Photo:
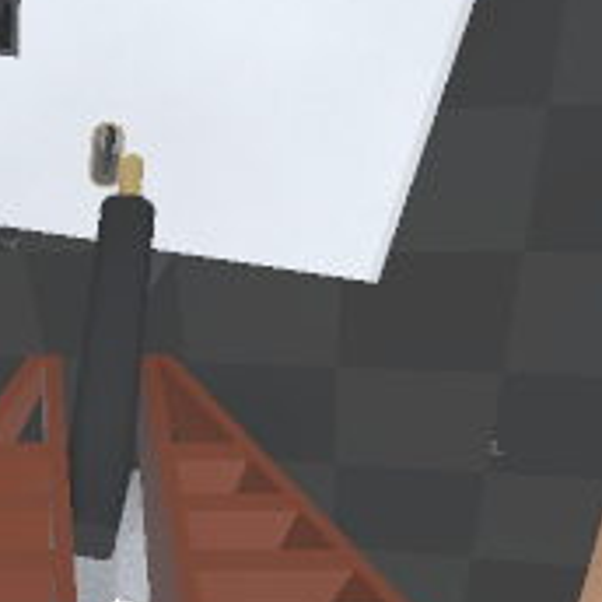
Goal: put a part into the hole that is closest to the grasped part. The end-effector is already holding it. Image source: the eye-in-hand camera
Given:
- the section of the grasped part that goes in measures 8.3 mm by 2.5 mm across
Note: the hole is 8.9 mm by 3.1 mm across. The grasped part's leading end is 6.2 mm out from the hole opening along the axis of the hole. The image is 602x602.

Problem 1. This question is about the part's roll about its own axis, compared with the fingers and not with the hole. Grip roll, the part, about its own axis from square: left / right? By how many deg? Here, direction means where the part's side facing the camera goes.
left, 1 deg
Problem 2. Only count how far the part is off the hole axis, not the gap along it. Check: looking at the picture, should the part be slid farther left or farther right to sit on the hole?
Farther left
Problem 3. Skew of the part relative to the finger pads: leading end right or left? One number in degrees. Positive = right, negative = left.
10
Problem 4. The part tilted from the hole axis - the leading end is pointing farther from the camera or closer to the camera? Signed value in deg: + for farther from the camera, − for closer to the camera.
-11
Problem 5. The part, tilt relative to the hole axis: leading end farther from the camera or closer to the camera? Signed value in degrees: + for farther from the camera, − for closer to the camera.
-11
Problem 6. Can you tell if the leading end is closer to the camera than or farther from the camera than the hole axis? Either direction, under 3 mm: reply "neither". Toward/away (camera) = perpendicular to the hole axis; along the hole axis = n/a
neither
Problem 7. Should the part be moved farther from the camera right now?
Yes
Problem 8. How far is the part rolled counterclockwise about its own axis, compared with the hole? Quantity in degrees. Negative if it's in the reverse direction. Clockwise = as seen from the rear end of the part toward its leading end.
-1
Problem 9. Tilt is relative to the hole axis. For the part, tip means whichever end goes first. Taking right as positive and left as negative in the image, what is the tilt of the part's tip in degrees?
-3°
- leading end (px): (130,177)
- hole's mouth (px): (106,155)
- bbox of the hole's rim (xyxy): [92, 125, 121, 184]
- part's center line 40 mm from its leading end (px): (94,508)
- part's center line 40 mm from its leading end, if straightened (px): (79,456)
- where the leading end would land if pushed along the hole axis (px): (136,147)
